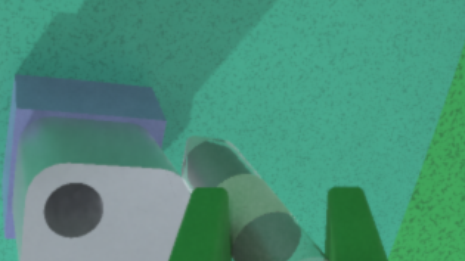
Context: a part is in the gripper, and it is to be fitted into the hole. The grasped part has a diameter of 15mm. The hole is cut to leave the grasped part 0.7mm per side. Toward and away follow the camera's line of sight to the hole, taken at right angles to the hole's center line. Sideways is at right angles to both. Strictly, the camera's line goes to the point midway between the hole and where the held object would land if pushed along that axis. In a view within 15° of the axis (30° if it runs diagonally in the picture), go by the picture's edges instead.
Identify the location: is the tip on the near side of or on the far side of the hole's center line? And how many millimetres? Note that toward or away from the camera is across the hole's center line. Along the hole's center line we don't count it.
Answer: near side, 5.2 mm
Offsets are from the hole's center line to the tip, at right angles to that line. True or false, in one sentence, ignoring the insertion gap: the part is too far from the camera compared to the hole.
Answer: False, it is not too far from the camera.
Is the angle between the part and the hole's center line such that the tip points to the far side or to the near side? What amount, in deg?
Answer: near side, 7°
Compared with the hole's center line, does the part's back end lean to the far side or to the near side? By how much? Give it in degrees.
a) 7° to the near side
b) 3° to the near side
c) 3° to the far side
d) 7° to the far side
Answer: d
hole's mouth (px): (73, 210)
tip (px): (193, 142)
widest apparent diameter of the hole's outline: 61 px
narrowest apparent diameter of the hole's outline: 54 px
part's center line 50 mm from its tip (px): (276, 256)
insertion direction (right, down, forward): [-0.39, -0.47, 0.79]
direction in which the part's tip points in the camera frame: [-0.41, -0.57, 0.71]
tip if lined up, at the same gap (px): (78, 226)
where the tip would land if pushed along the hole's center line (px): (182, 130)
